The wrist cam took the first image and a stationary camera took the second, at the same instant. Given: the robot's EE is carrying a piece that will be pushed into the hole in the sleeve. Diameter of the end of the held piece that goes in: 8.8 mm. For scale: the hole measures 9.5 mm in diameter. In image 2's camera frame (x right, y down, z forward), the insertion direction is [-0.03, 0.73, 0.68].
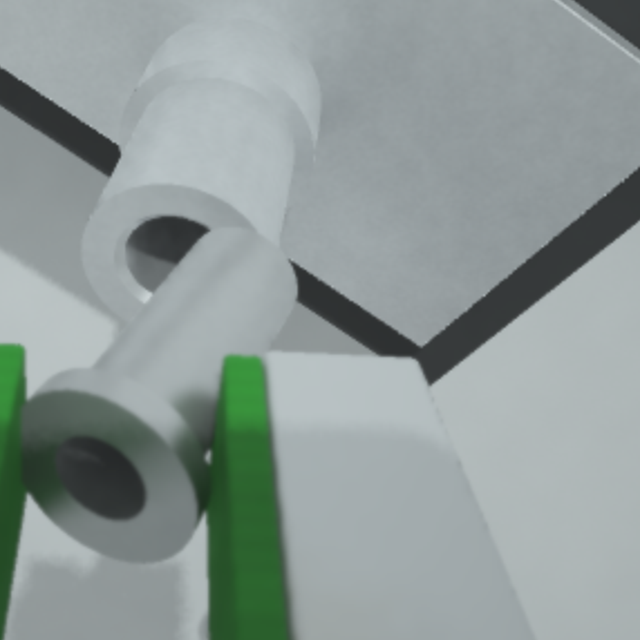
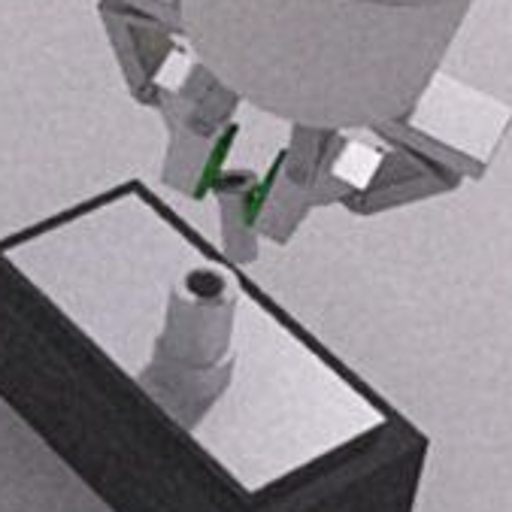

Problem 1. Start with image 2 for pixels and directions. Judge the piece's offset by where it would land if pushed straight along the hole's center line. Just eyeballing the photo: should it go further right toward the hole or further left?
It should go further left.
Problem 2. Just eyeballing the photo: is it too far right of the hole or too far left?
It's too far right.
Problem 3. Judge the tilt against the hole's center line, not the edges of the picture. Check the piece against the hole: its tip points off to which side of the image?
Right
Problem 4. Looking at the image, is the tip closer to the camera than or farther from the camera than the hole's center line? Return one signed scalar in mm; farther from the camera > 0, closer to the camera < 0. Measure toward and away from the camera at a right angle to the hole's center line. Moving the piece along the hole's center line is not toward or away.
+4.3
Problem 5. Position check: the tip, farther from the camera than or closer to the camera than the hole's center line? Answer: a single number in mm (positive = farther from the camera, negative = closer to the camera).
+4.3
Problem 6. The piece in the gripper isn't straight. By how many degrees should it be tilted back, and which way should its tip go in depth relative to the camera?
7°, tip away from the camera
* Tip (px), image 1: (242, 278)
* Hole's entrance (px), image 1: (175, 266)
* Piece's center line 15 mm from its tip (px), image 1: (155, 400)
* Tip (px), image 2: (241, 254)
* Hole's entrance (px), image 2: (205, 282)
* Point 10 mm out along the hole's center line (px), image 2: (209, 253)
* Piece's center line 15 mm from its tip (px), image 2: (237, 204)
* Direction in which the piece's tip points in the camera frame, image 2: [0.15, 0.83, 0.54]
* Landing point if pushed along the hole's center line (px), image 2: (237, 276)
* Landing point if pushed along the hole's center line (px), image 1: (255, 222)
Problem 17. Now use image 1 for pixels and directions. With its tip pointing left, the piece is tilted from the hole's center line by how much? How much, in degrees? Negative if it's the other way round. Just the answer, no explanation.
-14
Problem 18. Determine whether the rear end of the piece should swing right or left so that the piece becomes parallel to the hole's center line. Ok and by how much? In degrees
14 degrees right
